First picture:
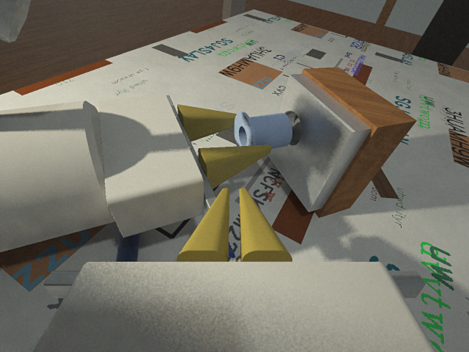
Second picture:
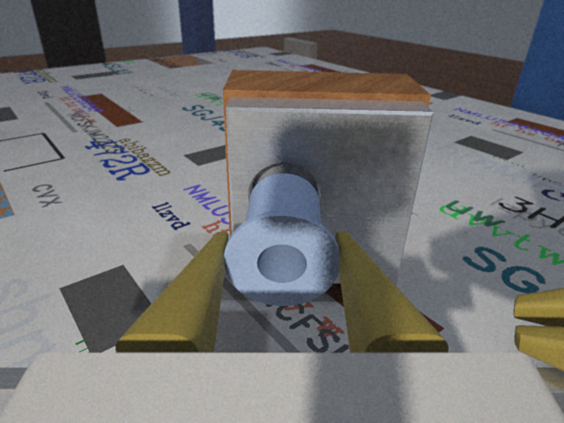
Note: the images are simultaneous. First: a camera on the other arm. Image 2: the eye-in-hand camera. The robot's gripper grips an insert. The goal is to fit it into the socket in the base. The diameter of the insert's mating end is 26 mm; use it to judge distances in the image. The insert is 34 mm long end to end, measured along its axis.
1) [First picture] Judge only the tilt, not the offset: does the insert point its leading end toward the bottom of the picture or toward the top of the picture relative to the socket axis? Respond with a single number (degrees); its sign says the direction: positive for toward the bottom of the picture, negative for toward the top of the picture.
-0.8
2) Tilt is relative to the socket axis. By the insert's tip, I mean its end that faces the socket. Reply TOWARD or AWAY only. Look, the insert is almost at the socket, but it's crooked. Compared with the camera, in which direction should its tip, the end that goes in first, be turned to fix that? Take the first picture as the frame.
AWAY
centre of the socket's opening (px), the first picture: [290, 128]
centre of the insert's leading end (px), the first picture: [282, 129]
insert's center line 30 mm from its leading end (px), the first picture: [247, 135]
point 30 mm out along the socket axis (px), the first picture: [256, 133]
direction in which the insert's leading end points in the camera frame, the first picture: [0.93, -0.20, 0.31]
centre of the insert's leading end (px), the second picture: [284, 204]
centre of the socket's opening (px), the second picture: [284, 196]
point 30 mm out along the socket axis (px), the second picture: [284, 240]
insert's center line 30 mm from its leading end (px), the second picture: [282, 256]
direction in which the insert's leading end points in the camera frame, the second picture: [0.03, -0.54, 0.84]
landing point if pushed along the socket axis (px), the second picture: [284, 195]
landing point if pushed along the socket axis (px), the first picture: [290, 128]
